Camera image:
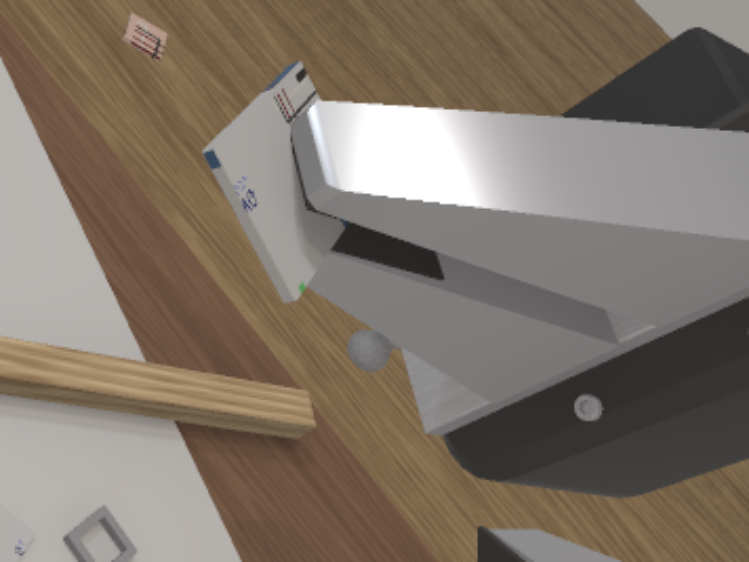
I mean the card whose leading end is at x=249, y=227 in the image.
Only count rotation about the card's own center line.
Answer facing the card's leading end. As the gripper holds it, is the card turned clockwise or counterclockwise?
Clockwise
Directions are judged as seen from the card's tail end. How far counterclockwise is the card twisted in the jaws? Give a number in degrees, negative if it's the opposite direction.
18.5
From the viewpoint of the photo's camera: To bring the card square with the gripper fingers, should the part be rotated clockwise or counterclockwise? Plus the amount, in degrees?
18.5° counterclockwise
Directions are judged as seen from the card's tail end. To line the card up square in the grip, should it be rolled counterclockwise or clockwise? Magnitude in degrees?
18.5° clockwise
